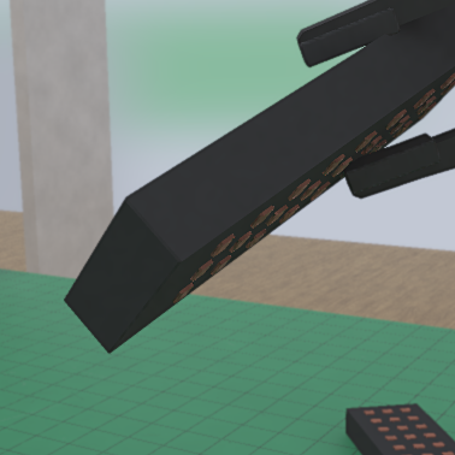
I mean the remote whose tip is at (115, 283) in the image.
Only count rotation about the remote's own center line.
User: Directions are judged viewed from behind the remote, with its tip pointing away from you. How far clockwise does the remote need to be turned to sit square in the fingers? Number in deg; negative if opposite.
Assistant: -30

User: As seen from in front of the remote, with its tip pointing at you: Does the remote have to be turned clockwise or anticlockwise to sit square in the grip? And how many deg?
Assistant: 30° clockwise
